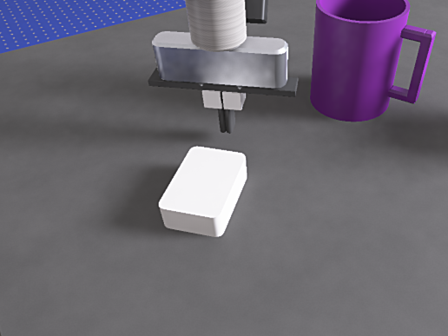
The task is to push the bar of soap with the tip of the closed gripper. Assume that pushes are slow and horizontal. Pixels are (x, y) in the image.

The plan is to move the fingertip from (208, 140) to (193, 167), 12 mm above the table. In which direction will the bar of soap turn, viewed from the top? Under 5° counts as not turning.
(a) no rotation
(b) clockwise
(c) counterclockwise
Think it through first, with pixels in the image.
In the image, it goes mostly down.
The center of mass is at (205, 189).
The push's line passes left of the center of mass.
Pushing down, left of the center of mass, turns it counterclockwise.
Answer: c
